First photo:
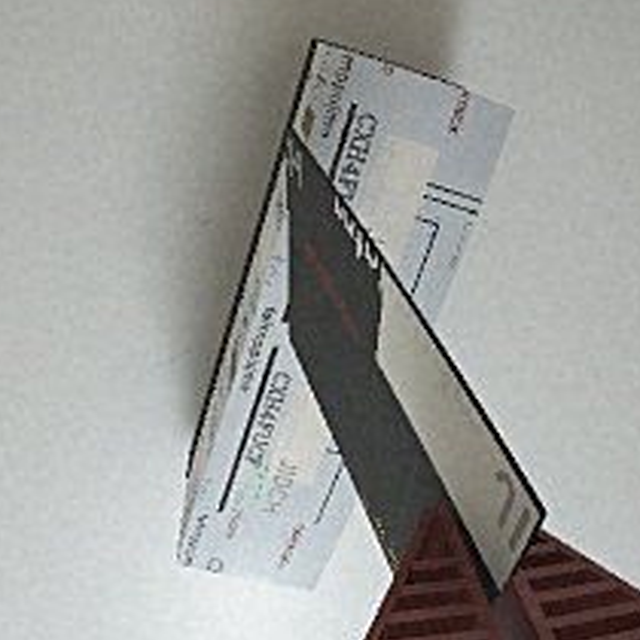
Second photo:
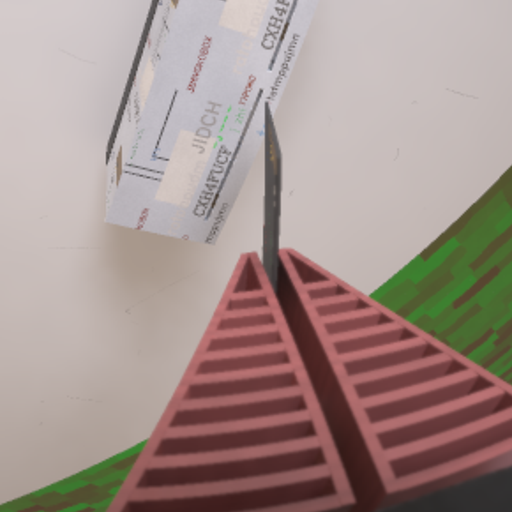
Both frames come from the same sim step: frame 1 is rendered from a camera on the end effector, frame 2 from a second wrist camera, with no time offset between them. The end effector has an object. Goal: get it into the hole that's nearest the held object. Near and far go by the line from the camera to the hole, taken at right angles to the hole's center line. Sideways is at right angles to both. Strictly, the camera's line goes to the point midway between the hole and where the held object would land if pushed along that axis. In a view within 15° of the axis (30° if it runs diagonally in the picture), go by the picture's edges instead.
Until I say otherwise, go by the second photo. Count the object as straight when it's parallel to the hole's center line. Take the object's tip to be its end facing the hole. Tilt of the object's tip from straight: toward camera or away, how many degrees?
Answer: Away, 22°

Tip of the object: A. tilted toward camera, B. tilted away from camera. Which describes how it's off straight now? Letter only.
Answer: B

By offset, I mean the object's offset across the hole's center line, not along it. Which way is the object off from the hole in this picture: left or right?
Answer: right

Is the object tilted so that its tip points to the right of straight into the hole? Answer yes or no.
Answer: yes

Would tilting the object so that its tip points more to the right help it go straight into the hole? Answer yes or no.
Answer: no

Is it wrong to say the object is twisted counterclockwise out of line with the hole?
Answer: No

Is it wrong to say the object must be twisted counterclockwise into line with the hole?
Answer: Yes

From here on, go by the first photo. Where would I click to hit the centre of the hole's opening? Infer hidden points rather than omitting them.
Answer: (318, 217)

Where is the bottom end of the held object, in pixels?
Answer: (289, 242)

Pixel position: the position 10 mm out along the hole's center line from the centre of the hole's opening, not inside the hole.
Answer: (322, 230)

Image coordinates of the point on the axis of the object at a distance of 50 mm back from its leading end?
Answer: (384, 424)

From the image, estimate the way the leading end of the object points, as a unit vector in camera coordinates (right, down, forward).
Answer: [-0.25, -0.63, 0.74]

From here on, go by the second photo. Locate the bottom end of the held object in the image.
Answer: (266, 184)

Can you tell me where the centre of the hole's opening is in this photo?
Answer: (233, 159)

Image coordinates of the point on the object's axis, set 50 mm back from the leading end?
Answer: (269, 239)

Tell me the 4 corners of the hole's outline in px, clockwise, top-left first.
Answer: (259, 92), (262, 93), (208, 219), (205, 218)

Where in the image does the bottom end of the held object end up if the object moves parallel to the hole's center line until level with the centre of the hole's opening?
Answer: (253, 158)

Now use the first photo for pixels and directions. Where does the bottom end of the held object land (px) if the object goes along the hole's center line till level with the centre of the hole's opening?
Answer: (285, 218)
